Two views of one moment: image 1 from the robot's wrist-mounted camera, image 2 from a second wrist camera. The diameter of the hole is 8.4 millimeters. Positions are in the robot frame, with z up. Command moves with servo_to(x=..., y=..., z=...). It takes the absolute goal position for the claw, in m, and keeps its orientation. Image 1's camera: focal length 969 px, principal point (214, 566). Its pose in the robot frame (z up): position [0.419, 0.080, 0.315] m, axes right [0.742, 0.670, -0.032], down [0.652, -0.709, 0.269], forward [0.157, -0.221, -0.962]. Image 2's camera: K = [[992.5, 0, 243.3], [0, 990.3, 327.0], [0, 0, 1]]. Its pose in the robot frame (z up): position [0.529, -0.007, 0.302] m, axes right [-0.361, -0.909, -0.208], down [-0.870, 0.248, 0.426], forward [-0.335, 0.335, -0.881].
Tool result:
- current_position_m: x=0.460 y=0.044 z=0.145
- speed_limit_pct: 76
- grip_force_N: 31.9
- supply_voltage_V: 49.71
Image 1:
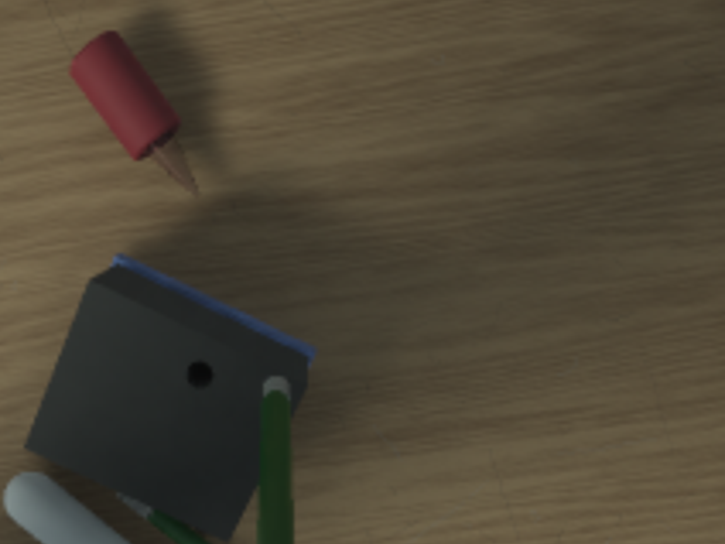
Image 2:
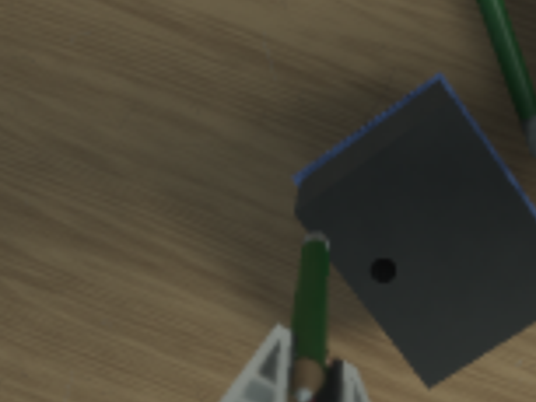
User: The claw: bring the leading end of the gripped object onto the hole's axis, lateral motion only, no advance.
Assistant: servo_to(x=0.442, y=0.029, z=0.144)
